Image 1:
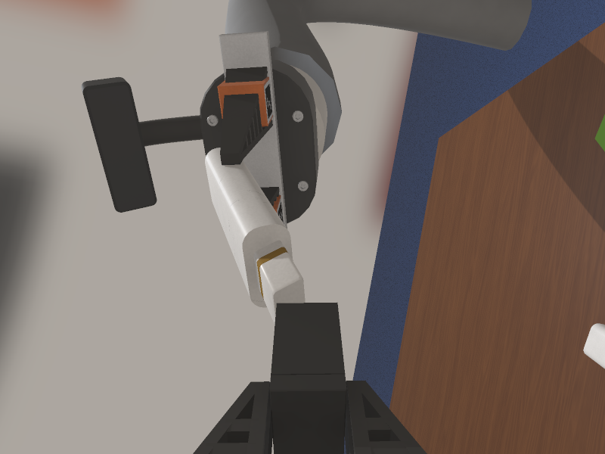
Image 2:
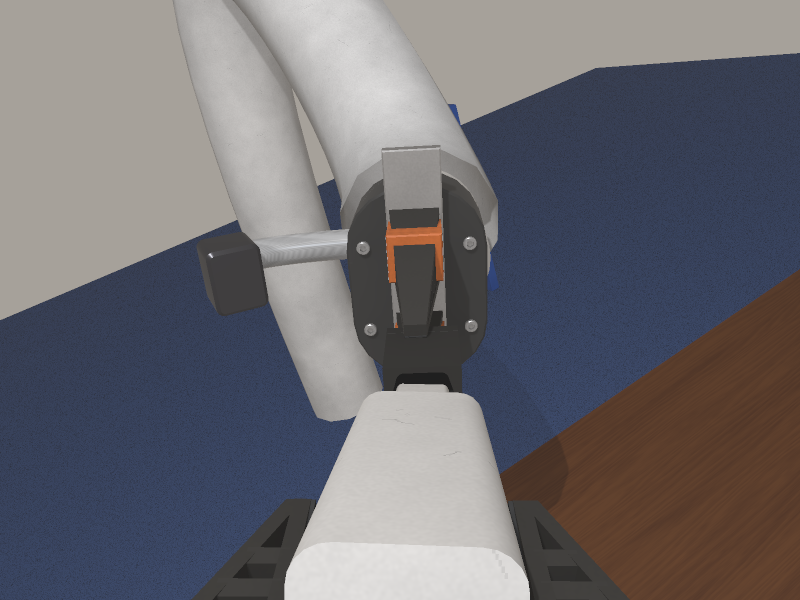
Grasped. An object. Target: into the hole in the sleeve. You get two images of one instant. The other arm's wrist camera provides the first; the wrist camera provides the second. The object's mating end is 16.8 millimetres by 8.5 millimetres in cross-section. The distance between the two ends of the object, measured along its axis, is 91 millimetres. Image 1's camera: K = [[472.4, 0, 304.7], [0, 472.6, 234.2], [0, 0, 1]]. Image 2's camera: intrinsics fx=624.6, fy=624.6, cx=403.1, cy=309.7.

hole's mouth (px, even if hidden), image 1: [307, 340]
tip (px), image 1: [290, 308]
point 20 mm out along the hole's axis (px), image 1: [306, 290]
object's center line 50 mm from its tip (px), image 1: [247, 222]
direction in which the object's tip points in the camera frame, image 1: [0.32, 0.46, -0.83]
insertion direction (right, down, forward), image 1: [0.00, 0.48, -0.88]
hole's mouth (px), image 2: [422, 388]
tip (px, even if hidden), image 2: [422, 399]
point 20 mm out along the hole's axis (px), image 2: [422, 431]
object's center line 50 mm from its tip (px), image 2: [416, 471]
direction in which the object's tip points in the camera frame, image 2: [0.05, -0.11, 0.99]
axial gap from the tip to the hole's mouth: 12 mm
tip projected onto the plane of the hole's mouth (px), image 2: [422, 374]
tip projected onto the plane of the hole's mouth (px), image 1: [289, 341]

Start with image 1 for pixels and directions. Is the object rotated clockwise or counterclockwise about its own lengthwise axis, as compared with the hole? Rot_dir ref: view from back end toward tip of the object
clockwise

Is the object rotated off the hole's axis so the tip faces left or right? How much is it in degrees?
right, 19°

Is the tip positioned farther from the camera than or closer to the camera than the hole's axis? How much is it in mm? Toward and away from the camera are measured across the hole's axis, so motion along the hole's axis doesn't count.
0 mm

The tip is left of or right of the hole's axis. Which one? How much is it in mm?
left, 4 mm

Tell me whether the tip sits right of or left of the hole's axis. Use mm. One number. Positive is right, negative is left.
-4

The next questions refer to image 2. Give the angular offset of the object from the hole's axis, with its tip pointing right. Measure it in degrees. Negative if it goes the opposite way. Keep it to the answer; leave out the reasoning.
1
